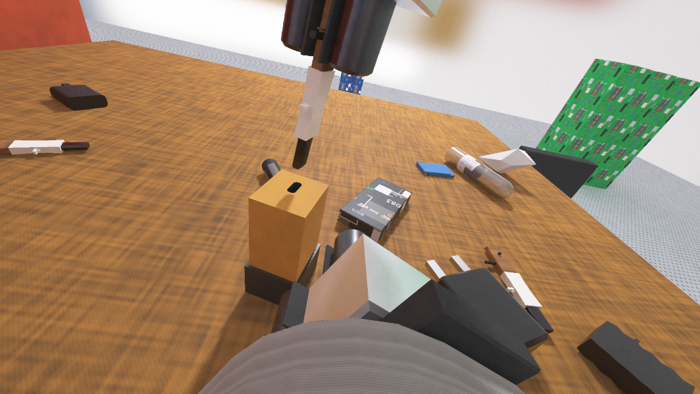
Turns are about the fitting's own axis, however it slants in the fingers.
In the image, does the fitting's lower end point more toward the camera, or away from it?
away
